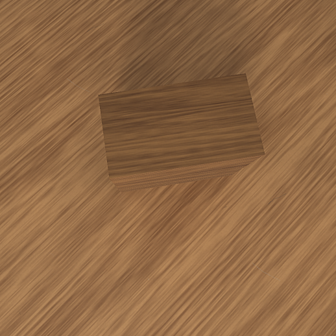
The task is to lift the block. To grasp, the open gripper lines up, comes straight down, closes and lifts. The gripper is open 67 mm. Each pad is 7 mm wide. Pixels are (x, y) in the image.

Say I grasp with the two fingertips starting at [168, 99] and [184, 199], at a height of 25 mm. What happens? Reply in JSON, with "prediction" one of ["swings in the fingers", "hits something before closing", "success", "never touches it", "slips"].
{"prediction": "success"}
